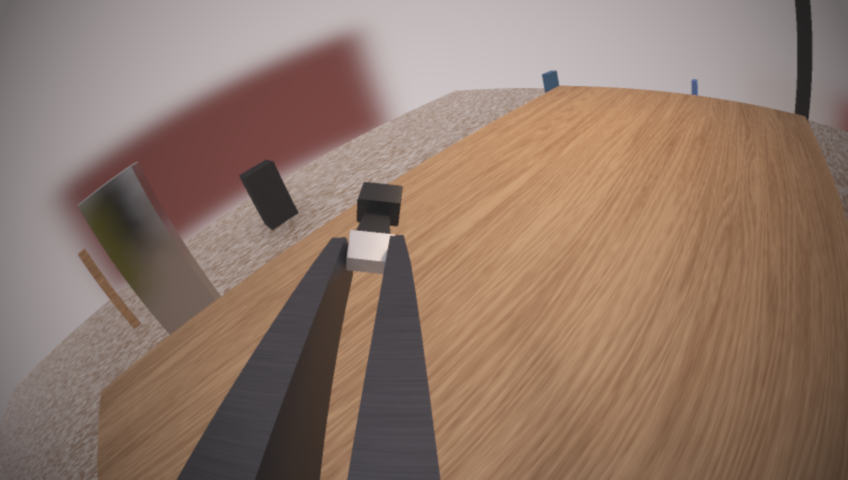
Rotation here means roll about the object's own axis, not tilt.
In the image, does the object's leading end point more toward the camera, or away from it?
away

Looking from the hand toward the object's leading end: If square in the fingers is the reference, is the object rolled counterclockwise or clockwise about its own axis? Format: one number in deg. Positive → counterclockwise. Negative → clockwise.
-10.0

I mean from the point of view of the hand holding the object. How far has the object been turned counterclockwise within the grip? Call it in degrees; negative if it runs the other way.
-10.0
